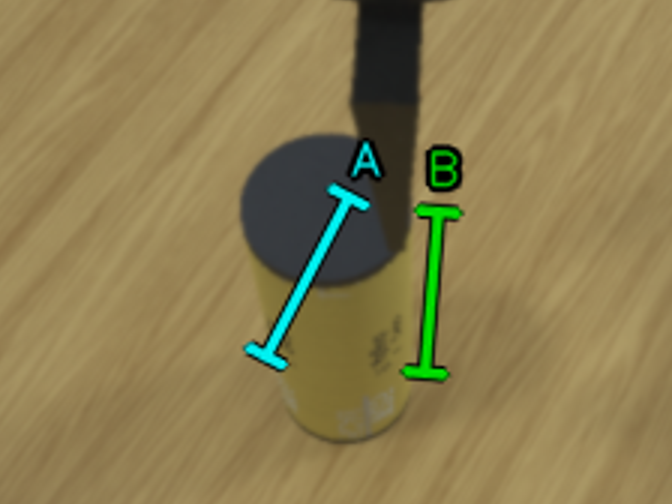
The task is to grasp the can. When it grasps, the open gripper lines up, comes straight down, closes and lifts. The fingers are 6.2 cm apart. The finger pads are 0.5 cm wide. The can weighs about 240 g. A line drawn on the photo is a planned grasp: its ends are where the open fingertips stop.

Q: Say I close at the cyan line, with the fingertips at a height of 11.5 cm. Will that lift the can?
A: No
